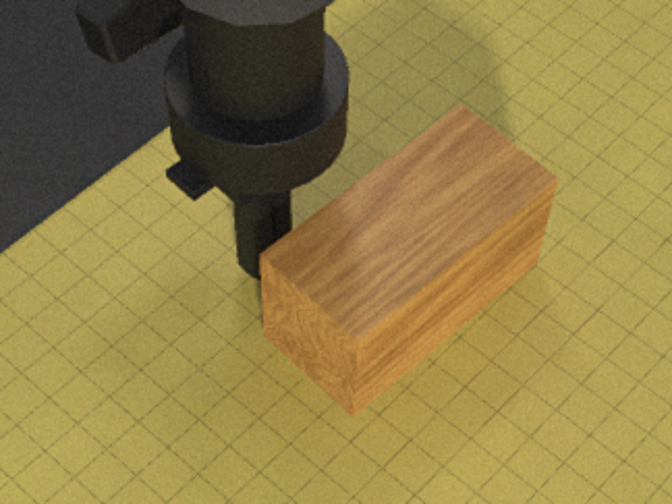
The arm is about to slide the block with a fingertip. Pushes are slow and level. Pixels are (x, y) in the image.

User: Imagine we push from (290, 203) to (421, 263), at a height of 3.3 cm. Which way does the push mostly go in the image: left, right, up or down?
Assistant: right

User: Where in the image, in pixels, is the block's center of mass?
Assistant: (407, 259)

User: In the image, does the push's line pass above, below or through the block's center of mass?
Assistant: Through it

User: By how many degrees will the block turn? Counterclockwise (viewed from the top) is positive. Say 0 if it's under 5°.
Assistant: 0
